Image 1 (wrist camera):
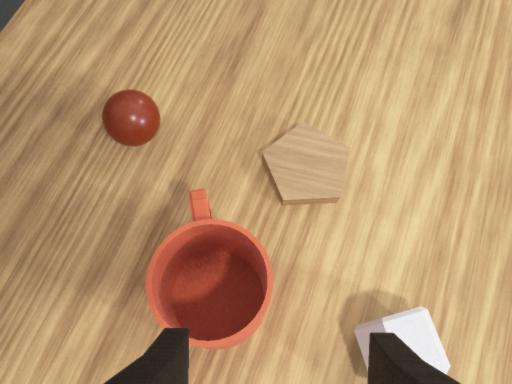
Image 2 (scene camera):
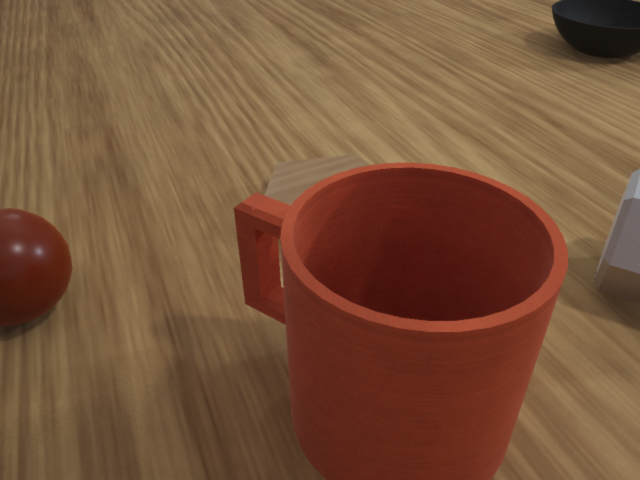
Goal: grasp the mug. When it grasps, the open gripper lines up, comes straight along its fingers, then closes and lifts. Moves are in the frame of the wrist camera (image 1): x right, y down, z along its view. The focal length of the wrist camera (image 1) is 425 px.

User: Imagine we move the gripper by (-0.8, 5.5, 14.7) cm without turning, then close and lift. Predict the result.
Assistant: A finger hits the mug on the way in.

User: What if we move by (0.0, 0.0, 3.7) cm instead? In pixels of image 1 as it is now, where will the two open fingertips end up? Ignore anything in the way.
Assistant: (202, 326) and (344, 329)

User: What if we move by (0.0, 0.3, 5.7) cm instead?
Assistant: (208, 319) and (336, 322)

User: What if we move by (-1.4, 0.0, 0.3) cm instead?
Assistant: (147, 358) and (323, 361)

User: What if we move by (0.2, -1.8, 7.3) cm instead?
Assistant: (216, 267) and (334, 270)

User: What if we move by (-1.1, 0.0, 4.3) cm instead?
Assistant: (179, 322) and (317, 325)

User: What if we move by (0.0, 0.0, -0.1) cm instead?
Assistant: (188, 362) and (368, 366)
